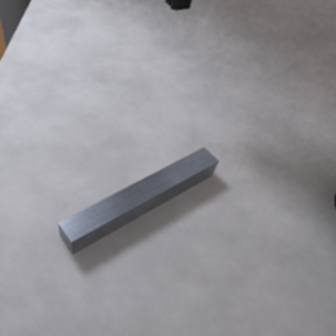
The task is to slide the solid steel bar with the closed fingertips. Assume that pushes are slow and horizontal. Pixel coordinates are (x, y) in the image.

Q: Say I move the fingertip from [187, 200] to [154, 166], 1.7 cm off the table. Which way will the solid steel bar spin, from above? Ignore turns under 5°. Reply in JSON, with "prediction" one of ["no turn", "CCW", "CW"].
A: {"prediction": "CCW"}
